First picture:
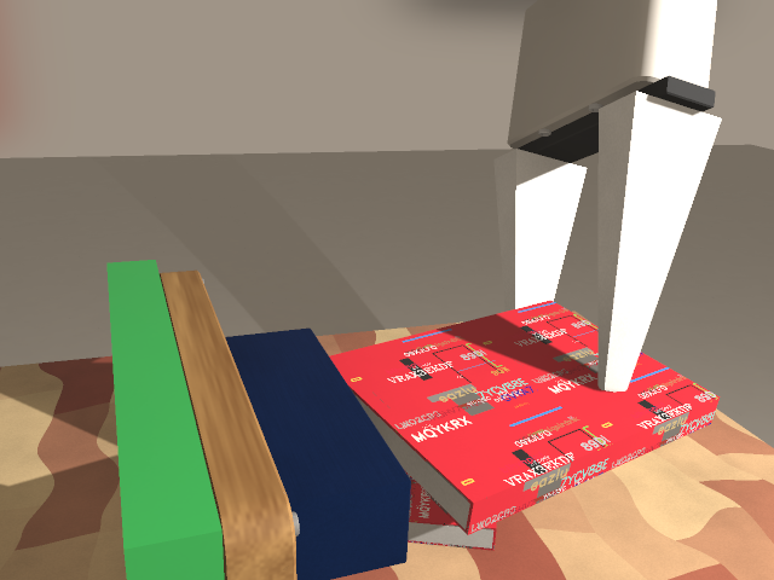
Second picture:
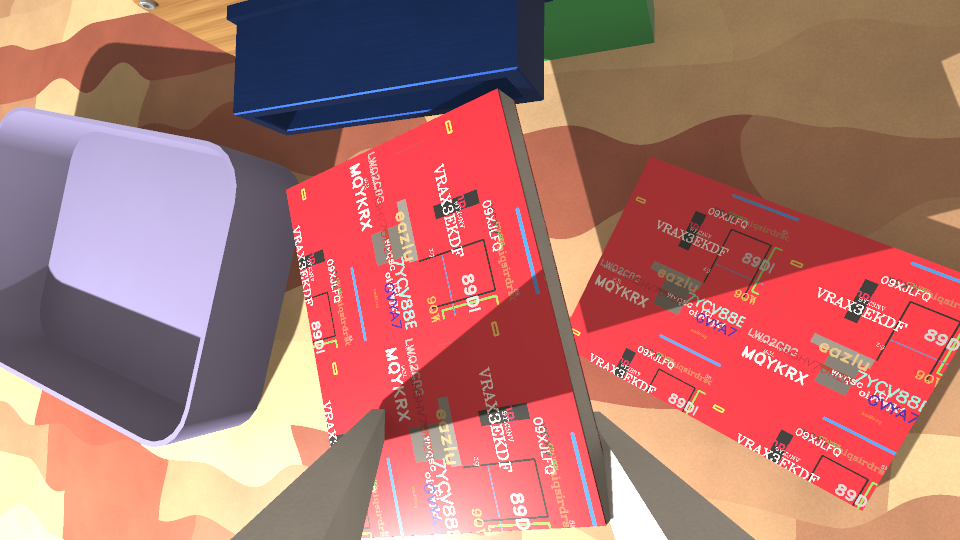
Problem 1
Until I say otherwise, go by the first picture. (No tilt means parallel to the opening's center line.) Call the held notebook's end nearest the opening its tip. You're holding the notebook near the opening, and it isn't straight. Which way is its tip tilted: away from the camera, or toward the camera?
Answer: toward
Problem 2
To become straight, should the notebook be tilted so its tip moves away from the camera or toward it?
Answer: It should be tilted so its tip moves away from the camera.
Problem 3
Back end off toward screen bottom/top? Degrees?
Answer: Toward screen top, 8°
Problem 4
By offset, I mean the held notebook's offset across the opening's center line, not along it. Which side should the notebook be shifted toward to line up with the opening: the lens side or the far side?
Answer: the lens side
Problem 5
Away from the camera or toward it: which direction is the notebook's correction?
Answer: Toward the camera.
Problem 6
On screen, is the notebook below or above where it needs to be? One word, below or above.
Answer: below
